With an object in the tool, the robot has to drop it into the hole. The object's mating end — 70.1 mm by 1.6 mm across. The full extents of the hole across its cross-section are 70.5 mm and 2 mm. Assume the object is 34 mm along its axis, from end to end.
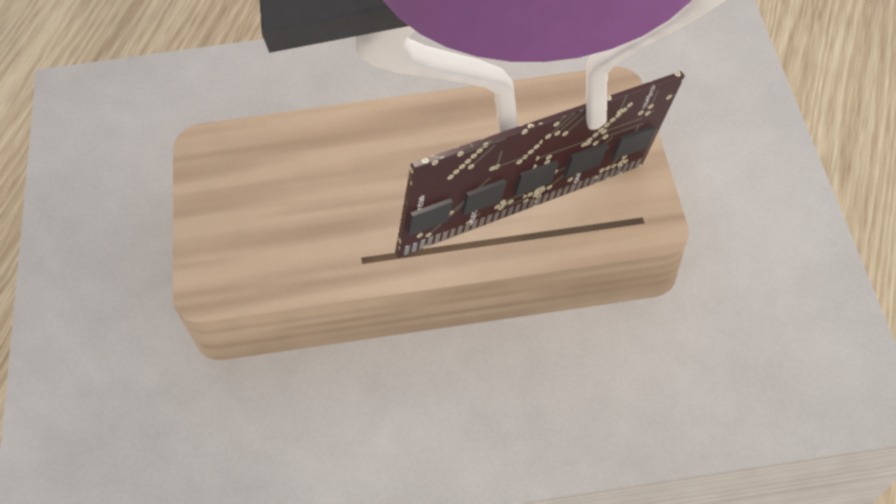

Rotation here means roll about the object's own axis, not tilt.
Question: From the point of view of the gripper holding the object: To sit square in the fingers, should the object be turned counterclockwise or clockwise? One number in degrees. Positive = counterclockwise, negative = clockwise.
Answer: -21
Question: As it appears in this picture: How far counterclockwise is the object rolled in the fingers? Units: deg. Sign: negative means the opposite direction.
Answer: 21
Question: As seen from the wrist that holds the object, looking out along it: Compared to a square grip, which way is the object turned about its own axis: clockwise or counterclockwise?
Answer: counterclockwise
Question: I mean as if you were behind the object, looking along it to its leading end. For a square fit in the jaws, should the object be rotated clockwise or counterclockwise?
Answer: clockwise
